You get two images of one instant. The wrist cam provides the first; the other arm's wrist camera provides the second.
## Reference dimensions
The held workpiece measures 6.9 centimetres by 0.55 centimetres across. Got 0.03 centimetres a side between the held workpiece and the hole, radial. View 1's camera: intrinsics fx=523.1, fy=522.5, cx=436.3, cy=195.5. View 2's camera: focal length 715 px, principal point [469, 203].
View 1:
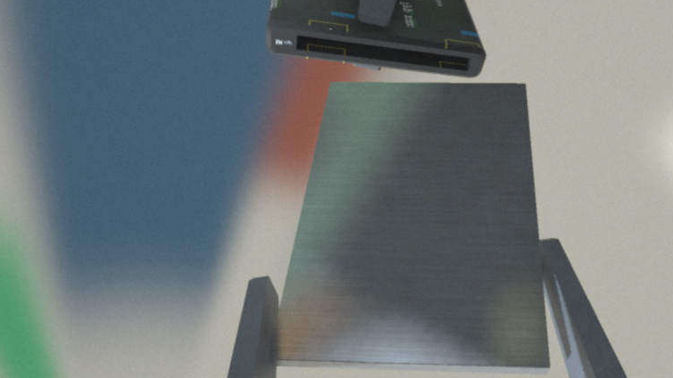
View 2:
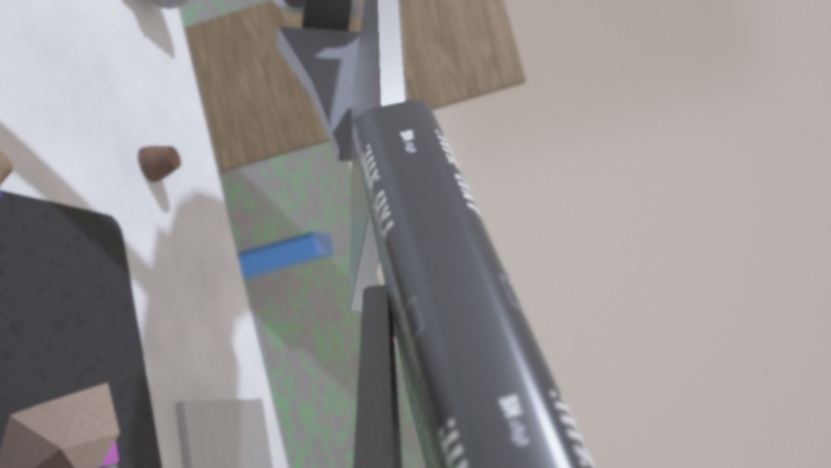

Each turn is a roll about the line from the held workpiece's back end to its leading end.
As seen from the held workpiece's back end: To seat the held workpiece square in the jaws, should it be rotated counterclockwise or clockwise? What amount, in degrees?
1 degree clockwise

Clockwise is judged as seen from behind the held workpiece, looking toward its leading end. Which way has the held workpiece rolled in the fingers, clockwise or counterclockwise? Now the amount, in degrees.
1 degree counterclockwise
